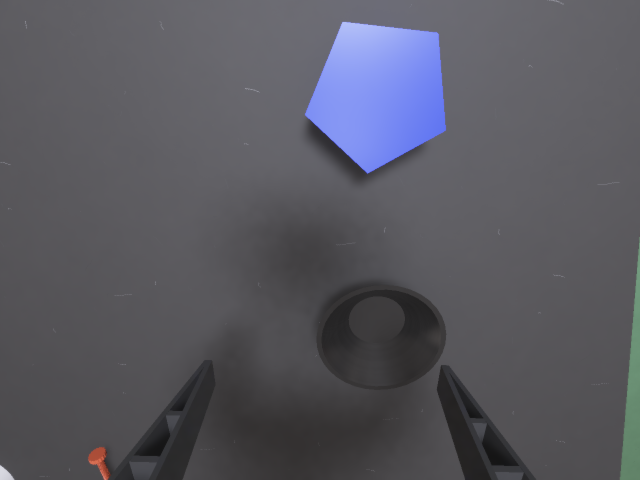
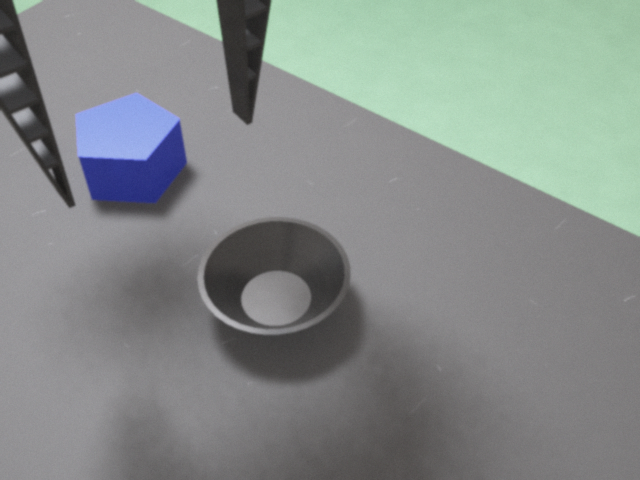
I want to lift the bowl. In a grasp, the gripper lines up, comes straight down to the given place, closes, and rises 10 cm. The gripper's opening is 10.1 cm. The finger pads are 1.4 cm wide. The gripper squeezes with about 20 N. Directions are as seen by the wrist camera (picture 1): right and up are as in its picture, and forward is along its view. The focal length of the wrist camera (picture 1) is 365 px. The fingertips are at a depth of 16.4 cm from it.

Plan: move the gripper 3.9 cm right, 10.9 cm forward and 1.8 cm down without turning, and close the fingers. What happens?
It's held firmly, and lifts cleanly.

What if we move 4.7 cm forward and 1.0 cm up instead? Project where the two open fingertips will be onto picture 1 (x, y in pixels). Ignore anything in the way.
[237, 326] and [412, 329]

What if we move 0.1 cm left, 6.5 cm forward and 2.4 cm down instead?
[242, 373] and [403, 376]

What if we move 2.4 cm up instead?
[213, 319] and [438, 324]

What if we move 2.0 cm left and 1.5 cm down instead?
[169, 405] and [394, 411]
